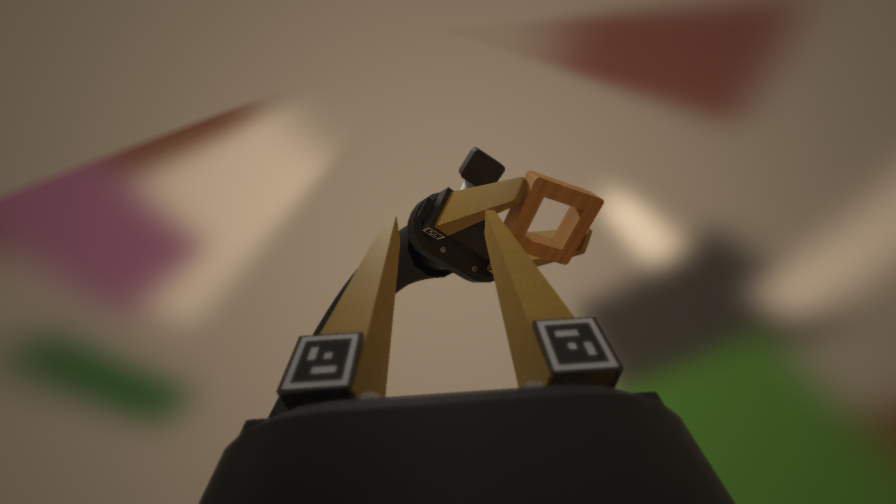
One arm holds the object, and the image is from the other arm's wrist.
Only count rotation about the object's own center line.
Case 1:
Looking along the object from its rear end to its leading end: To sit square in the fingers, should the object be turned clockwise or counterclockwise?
Counterclockwise
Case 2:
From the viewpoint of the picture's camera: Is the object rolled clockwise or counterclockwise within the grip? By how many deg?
Counterclockwise, 16°
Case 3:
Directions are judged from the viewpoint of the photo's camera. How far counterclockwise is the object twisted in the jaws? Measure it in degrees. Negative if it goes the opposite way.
16
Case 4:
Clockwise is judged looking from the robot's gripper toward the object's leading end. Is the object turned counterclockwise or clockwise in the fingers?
Clockwise
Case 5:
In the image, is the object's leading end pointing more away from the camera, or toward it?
Toward
